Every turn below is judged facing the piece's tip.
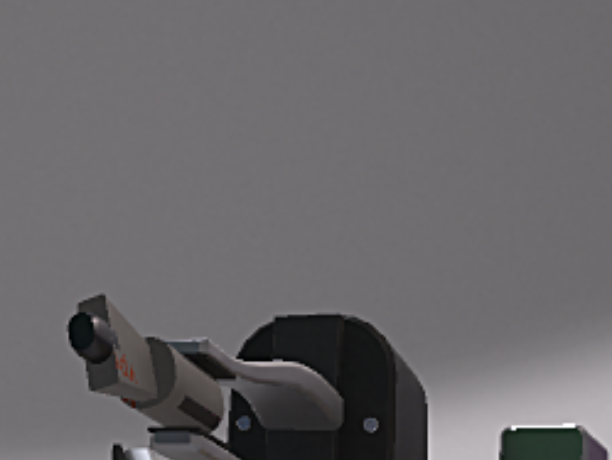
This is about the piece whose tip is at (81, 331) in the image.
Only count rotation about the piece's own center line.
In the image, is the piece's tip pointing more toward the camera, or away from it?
toward
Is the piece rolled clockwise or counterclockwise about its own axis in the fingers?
counterclockwise
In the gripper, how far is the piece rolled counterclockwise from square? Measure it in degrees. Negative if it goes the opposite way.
17
